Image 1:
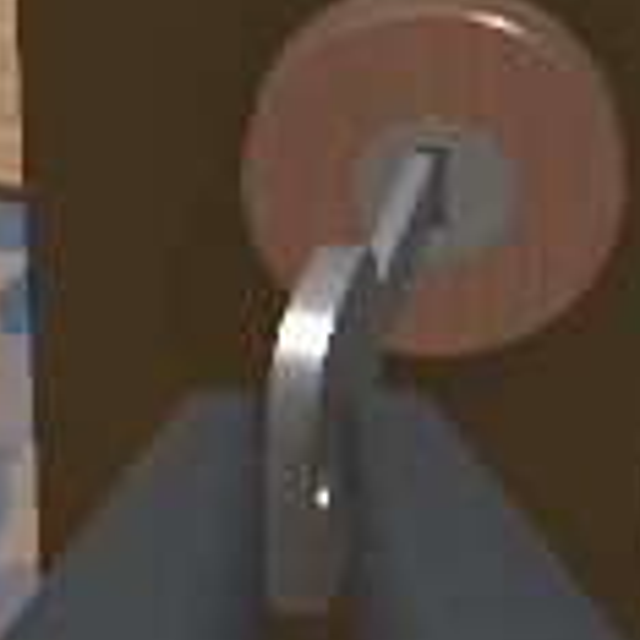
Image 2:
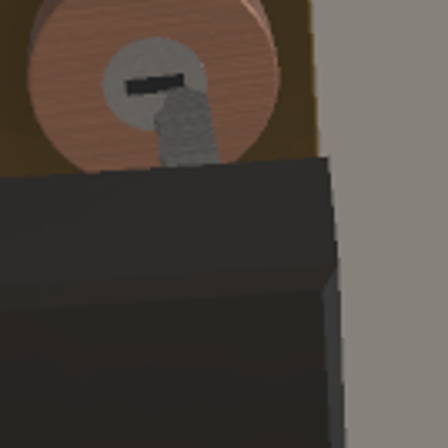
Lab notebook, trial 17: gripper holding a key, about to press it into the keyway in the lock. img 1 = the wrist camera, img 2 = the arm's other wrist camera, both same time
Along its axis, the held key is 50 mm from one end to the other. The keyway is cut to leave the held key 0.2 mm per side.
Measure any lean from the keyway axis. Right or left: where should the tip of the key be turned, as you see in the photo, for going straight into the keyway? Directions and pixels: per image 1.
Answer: left
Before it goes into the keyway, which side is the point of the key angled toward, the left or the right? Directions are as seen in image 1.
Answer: It's angled toward the right.
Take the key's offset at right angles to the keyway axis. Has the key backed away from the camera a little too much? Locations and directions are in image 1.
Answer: No
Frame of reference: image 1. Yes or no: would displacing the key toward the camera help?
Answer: No
